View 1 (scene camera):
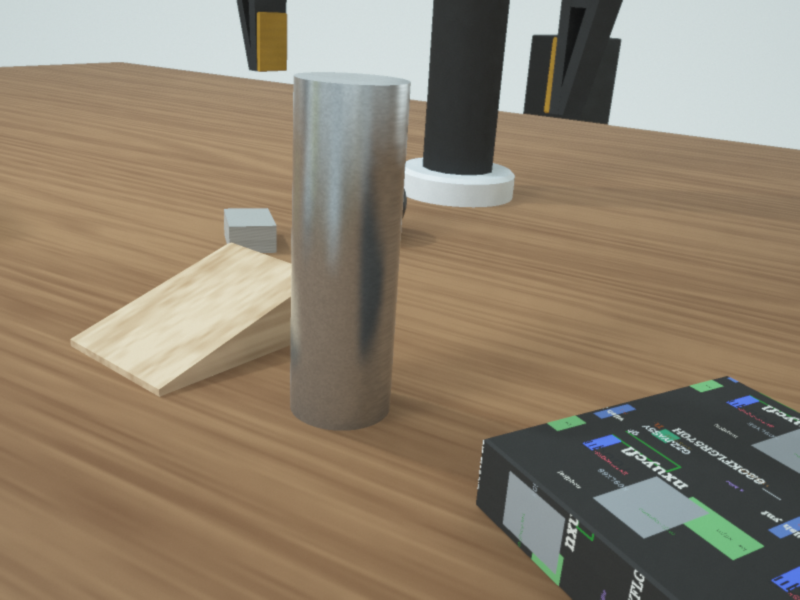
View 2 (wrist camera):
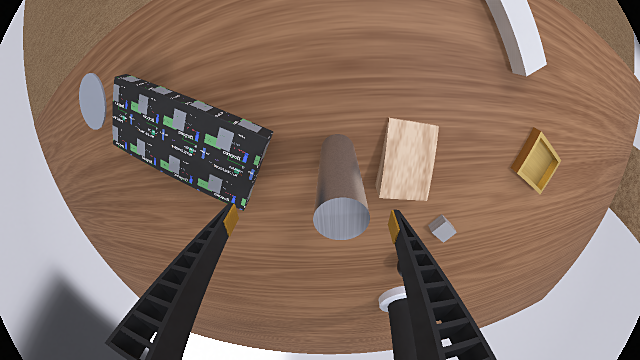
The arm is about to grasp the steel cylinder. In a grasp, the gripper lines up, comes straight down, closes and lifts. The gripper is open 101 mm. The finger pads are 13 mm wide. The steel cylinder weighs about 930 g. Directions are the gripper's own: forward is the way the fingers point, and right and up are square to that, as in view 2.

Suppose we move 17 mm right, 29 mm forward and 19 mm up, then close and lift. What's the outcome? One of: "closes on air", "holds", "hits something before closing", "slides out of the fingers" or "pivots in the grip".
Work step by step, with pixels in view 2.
Open fingertips: (267, 167) and (407, 171)
Their height above the table: 86 mm
Way in: clear.
The fingers overlap it by 29 mm from their tips.
They meet a corner or a slope.
That's too steep for friction to hold.
Answer: slides out of the fingers
